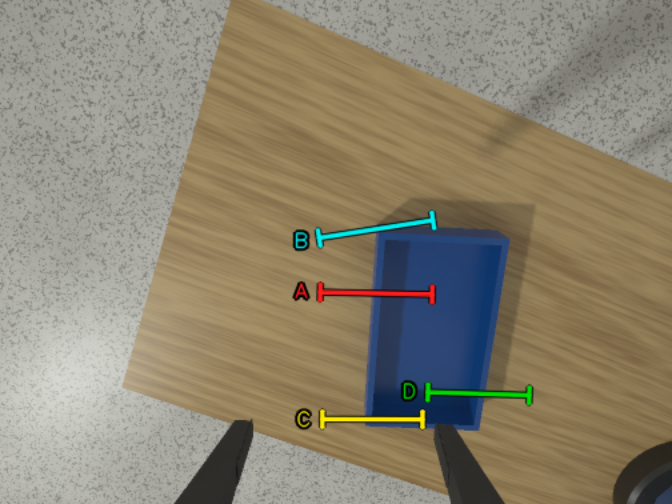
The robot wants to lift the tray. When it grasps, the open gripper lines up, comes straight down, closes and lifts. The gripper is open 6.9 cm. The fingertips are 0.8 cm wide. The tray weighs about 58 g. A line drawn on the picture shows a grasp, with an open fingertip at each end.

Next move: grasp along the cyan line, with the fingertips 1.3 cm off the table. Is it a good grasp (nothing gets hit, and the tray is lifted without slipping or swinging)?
No.
